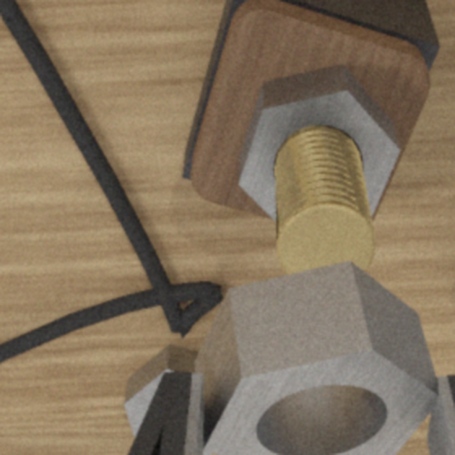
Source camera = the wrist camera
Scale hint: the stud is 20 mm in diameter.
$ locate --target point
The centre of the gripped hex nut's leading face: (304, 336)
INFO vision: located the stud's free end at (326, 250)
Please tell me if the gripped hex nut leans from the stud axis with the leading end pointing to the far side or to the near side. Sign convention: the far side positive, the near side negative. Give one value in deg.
-18
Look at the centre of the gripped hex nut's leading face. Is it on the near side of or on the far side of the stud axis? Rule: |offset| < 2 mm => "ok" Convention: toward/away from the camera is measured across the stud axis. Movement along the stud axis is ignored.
Near side
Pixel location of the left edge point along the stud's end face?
(280, 254)
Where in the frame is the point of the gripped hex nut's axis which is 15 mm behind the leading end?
(319, 412)
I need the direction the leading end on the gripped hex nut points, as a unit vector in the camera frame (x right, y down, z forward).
[-0.11, -0.83, 0.55]
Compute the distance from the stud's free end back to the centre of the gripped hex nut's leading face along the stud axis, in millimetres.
37 mm
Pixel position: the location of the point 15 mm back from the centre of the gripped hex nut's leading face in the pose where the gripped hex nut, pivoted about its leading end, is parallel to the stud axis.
(307, 393)
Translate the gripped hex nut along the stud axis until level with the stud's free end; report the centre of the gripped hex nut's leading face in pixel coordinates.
(298, 227)
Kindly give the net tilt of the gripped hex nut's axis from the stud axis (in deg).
19 degrees
